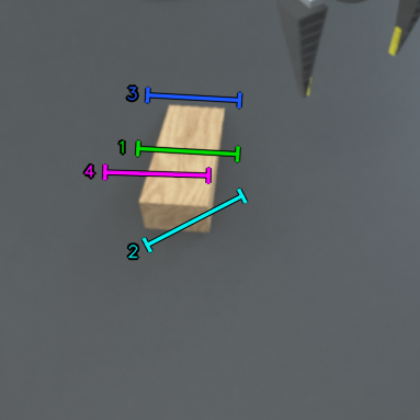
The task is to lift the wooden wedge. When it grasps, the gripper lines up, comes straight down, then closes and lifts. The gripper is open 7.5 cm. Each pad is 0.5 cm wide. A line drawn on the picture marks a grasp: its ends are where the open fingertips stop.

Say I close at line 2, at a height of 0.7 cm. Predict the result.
It slips out as the fingers close.
